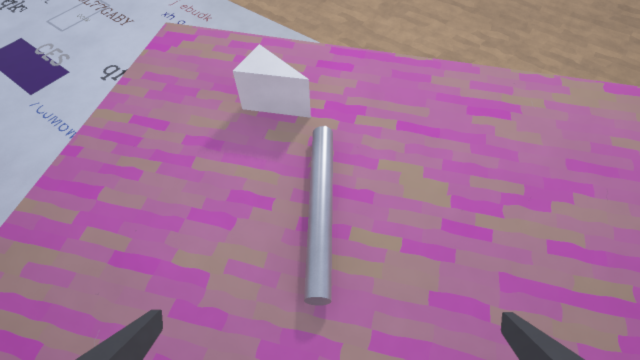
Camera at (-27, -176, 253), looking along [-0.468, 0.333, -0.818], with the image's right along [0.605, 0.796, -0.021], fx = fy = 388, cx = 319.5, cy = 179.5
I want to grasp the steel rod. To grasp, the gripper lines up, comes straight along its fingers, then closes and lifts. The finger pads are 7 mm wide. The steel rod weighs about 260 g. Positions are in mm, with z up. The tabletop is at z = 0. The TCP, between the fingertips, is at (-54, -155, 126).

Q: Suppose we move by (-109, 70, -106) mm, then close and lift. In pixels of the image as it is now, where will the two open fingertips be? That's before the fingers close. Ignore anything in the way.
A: (240, 180) and (387, 180)

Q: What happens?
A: The fingers miss it, and close on air.

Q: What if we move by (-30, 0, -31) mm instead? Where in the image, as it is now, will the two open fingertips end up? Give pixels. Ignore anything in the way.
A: (158, 280) and (414, 282)
